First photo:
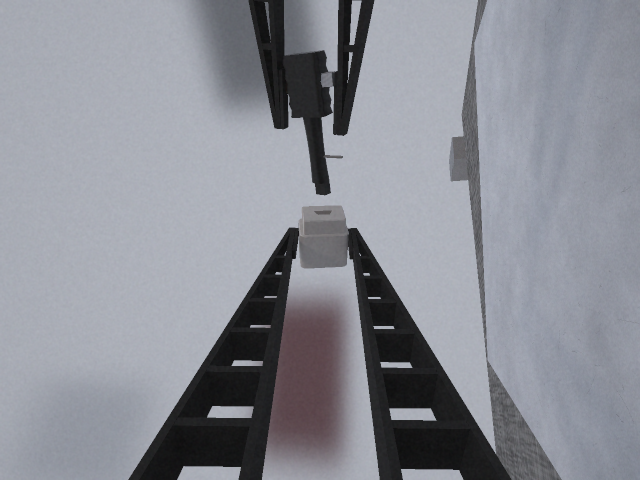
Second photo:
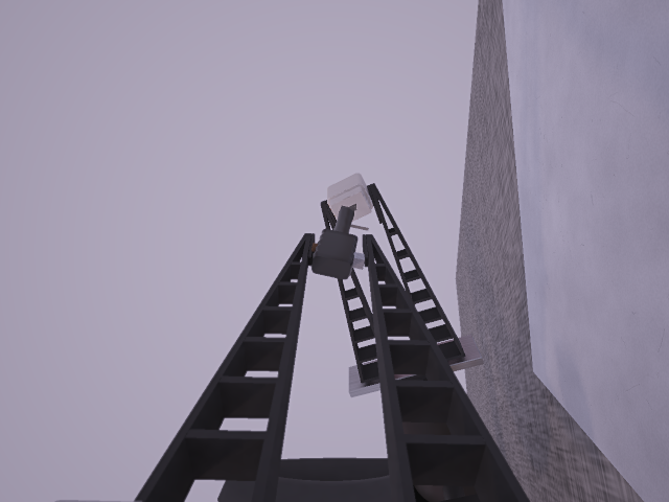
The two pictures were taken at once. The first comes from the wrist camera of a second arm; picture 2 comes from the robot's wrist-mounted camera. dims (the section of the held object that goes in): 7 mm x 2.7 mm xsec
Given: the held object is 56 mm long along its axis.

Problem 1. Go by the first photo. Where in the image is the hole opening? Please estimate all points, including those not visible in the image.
(323, 212)
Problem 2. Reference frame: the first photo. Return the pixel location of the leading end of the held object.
(322, 193)
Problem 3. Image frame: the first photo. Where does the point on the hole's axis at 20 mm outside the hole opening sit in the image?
(324, 169)
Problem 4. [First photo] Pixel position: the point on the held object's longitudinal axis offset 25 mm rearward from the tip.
(314, 136)
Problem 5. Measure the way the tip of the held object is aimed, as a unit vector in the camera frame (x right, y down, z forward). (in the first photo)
[0.13, 0.87, 0.48]
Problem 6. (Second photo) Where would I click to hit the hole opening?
(350, 209)
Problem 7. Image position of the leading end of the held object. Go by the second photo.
(347, 209)
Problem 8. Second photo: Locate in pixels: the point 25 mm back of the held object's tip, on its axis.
(341, 231)
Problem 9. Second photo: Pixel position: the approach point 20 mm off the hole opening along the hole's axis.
(352, 226)
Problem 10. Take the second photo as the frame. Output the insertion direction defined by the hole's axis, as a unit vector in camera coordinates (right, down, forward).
[-0.01, -0.50, 0.86]
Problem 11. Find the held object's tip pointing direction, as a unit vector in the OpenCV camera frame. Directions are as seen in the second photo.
[0.15, -0.49, 0.86]
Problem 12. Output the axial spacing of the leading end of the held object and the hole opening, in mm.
7.2
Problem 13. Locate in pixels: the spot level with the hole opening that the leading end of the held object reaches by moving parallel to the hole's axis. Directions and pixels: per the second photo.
(347, 203)
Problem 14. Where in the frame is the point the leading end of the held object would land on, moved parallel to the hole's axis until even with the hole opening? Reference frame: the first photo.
(322, 208)
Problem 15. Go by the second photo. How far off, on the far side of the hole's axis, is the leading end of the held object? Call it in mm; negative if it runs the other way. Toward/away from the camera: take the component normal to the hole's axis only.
-3.6
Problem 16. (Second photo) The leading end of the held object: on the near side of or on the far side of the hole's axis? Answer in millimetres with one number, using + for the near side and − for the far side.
3.6
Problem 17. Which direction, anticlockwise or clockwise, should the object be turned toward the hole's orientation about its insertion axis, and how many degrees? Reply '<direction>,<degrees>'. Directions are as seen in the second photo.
anticlockwise,36.3
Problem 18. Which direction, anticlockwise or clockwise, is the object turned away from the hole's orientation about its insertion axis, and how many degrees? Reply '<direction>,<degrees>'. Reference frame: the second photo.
clockwise,36.3
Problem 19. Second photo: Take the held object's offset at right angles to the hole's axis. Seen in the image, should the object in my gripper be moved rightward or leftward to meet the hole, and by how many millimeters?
Rightward, 1.5 mm
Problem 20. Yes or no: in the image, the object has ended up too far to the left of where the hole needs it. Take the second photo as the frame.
Yes
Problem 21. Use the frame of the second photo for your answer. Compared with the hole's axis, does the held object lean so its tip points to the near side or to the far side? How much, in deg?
1.5 deg to the far side
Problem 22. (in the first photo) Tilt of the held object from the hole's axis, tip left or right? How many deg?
8.3 deg right
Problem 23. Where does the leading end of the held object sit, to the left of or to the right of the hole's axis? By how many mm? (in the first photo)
0.6 mm left
